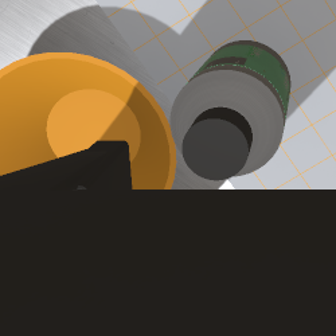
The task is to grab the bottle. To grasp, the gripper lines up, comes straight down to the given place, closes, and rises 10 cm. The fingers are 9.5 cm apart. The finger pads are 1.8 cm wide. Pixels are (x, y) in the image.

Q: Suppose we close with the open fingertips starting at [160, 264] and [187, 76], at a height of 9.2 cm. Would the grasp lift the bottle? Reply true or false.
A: false
